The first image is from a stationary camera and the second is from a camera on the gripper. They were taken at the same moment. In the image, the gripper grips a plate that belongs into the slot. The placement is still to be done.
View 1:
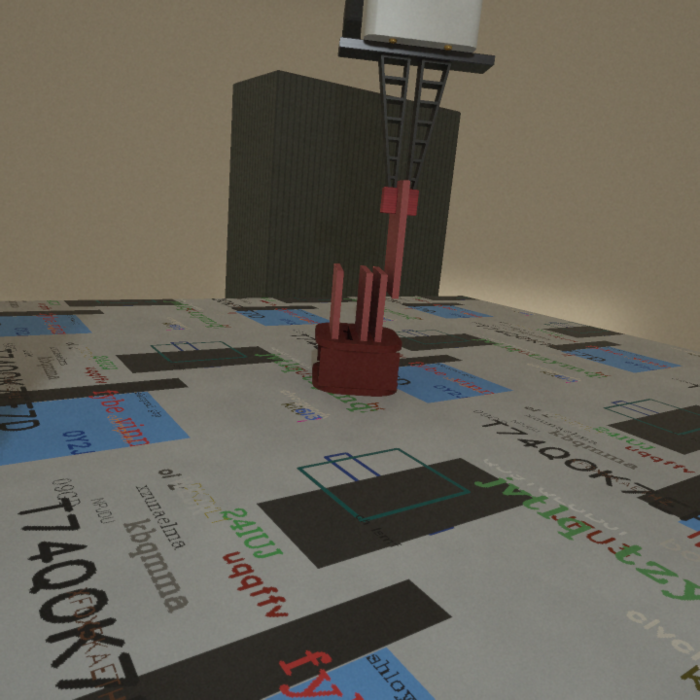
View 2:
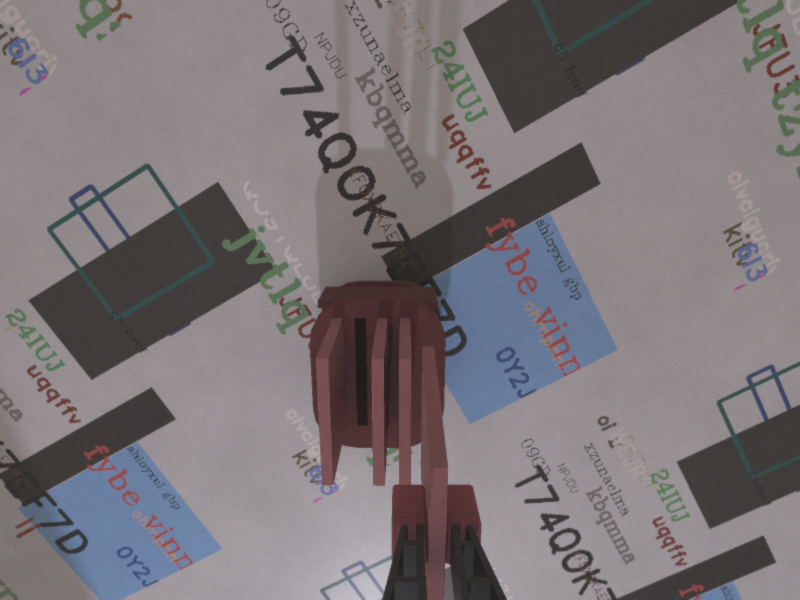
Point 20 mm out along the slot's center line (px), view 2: (357, 393)
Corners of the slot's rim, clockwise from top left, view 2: (354, 317), (365, 318), (367, 425), (357, 425)

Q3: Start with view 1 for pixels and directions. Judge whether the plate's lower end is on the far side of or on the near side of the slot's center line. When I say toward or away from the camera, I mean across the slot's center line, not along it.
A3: Far side
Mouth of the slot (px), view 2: (361, 373)
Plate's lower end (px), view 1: (390, 292)
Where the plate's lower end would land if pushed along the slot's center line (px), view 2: (424, 375)

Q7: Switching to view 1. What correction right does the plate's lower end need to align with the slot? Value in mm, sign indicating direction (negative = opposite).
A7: -27.5

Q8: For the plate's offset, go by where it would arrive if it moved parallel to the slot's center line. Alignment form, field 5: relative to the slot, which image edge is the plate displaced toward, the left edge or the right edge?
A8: Right edge
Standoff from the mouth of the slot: 30.3 mm
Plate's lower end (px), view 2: (427, 407)
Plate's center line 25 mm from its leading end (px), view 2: (429, 443)
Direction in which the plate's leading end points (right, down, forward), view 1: [-0.08, 0.96, 0.26]
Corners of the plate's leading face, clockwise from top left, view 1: (382, 286), (388, 287), (398, 299), (391, 298)
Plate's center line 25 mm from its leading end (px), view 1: (393, 256)
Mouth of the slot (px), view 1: (346, 331)

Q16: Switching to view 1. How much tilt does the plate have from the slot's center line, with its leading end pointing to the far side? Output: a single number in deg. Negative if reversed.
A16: 1

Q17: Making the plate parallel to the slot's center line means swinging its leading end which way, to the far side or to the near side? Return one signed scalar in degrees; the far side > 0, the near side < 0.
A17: -1
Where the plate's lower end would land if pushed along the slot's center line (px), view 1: (385, 334)

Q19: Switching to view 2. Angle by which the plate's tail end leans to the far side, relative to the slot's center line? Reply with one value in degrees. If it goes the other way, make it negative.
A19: 1
